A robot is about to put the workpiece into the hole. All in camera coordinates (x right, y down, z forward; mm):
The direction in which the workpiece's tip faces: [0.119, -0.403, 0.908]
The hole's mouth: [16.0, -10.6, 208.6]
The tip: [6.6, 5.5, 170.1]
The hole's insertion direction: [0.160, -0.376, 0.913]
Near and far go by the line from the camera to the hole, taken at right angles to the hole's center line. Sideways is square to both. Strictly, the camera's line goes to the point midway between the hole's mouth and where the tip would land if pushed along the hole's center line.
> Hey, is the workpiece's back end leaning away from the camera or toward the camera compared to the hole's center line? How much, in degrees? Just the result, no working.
away, 1°

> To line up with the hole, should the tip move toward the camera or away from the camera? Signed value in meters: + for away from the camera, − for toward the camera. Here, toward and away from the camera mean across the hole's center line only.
-0.0008

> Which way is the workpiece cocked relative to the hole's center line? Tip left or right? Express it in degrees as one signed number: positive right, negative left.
-3

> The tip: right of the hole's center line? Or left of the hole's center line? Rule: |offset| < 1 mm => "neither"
left
